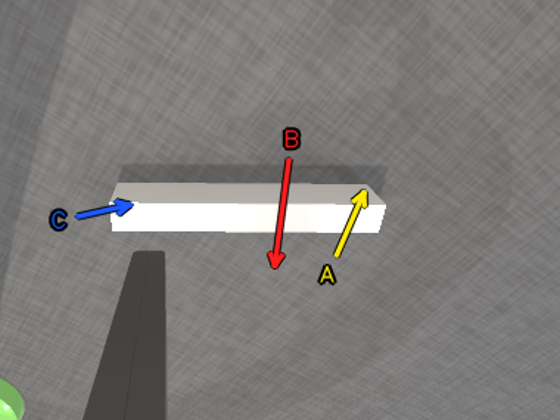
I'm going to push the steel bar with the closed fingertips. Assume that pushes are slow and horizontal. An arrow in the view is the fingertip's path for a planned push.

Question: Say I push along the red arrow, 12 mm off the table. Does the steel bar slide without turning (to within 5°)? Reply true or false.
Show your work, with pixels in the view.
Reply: The push goes from (288, 159) to (274, 266).
In the view, it goes mostly down.
The center of mass is at (243, 206).
The push's line passes right of the center of mass.
Pushing down, right of the center of mass, turns it clockwise.
Answer: false
